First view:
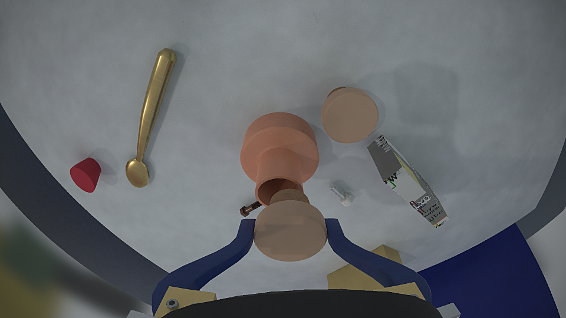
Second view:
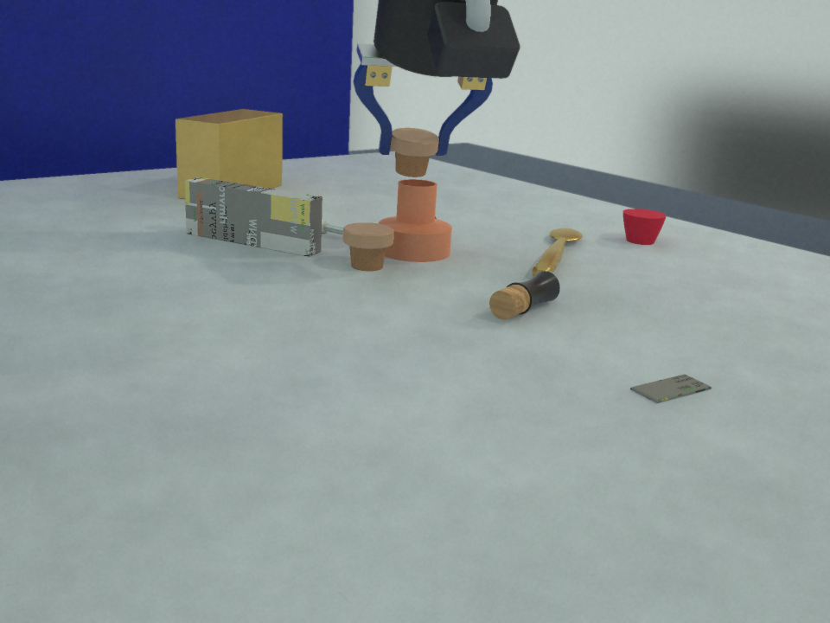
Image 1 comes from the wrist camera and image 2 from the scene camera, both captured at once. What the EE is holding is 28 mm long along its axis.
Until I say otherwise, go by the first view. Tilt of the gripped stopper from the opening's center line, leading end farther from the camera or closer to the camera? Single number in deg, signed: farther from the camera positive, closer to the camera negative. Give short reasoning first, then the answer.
If it were straight, the gripped stopper would be seen about 49° from end-on
It's seen about 39° from end-on
Its rear end leans 49 - 39 = 10° closer to the camera, so its leading end points farther from the camera
Final answer: 10
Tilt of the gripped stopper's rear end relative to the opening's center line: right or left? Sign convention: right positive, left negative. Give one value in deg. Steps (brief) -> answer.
Leading end at [289, 204]
20 mm back along its center line: [290, 229]
If it were straight, that would be at [290, 233]
The difference has a component of 0.3 px left
At about 1.94 px/mm, that's 0.3 / 1.94 = 0.2 mm
Its rear end leans asin(0.2 / 20) = 1° that way, so its leading end points right
Final answer: -1
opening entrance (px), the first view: [279, 194]
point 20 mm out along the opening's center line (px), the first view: [278, 220]
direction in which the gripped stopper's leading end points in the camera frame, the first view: [0.01, -0.47, 0.88]
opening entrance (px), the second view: [417, 183]
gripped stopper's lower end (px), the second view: [410, 171]
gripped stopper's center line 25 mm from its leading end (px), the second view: [414, 139]
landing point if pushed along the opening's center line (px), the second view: [410, 182]
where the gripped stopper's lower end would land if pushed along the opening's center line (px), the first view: [289, 194]
